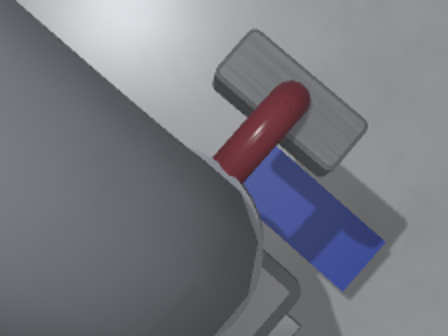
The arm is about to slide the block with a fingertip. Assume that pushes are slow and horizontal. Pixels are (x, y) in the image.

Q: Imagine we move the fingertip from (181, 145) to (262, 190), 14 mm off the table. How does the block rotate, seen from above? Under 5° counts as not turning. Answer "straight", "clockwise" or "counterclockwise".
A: straight
